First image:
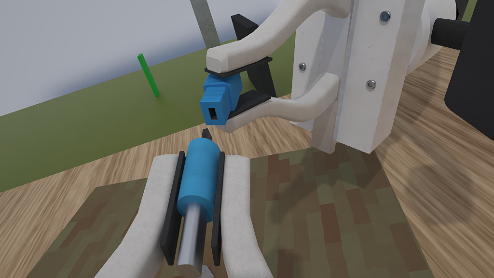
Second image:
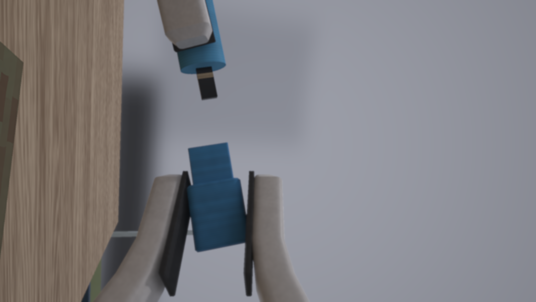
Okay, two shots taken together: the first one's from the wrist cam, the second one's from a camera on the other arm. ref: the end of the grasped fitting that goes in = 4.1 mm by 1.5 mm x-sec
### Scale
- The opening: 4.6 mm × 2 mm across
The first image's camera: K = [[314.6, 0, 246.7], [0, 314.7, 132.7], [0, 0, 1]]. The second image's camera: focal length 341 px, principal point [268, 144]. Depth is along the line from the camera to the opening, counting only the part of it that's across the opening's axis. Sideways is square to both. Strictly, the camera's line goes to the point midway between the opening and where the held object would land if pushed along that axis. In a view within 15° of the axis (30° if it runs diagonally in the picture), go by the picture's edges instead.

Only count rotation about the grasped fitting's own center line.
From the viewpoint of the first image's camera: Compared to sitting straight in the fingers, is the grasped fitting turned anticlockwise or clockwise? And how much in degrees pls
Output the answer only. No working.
anticlockwise, 15°
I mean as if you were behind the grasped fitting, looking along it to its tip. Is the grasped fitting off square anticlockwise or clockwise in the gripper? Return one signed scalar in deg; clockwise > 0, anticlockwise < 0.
-15
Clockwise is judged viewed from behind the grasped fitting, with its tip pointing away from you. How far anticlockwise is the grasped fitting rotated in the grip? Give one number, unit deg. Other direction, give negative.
15
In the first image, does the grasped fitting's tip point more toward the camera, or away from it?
away
